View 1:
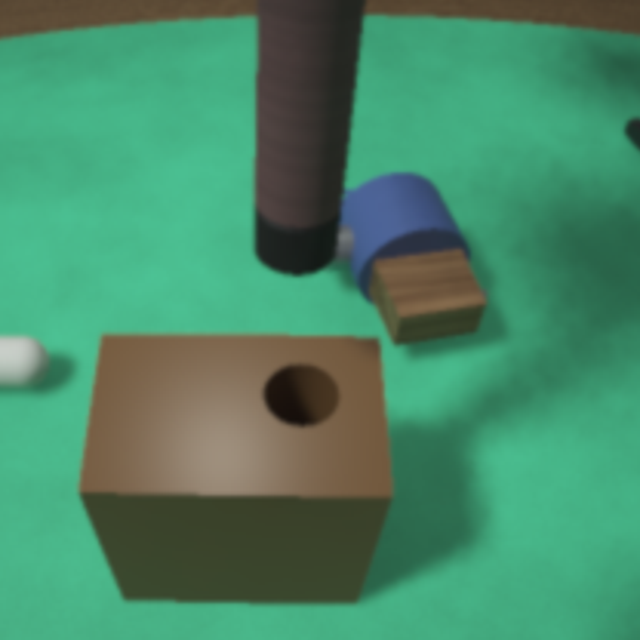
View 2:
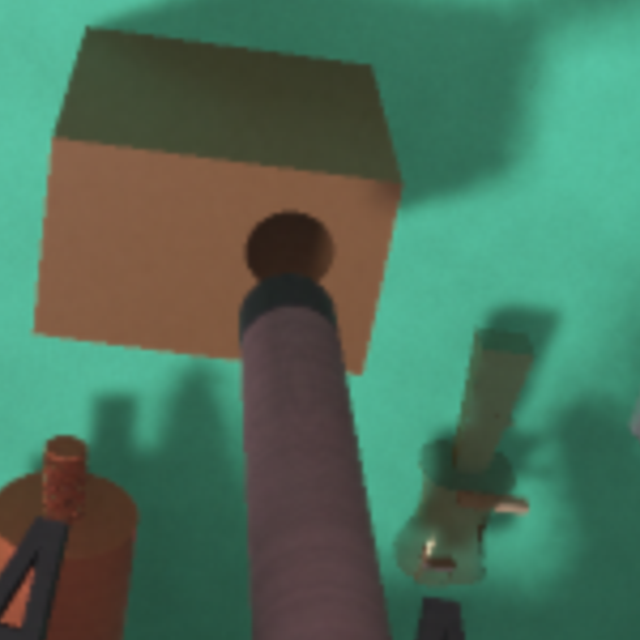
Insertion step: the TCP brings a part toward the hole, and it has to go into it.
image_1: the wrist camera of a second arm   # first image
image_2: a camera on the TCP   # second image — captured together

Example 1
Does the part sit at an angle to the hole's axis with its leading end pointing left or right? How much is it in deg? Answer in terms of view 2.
1 degree left
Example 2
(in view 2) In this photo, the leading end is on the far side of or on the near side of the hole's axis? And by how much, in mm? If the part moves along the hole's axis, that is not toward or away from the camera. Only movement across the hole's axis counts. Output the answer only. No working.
5.6 mm to the near side
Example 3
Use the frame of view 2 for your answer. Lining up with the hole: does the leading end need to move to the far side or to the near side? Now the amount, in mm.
5.6 mm to the far side
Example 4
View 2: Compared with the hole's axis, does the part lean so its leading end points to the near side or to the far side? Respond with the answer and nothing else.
Far side
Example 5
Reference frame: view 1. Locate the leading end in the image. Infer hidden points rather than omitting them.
(294, 252)
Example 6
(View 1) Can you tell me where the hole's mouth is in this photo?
(301, 394)
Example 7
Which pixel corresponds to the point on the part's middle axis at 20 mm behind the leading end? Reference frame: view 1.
(302, 133)
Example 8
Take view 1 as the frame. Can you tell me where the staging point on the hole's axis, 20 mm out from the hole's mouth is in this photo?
(308, 314)
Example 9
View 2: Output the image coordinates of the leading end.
(286, 313)
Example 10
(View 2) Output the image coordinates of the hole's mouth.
(289, 252)
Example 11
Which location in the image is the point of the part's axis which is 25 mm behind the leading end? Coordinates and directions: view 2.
(298, 421)
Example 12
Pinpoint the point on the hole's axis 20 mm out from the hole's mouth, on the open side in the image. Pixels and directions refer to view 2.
(295, 324)
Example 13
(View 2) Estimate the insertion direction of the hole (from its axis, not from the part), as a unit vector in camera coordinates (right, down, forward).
[0.00, -0.35, 0.94]
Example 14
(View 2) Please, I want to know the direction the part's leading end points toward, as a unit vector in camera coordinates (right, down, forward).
[-0.01, -0.31, 0.95]
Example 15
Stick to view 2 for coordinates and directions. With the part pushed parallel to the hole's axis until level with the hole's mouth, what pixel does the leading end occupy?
(280, 215)
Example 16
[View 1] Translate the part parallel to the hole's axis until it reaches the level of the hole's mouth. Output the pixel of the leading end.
(288, 368)
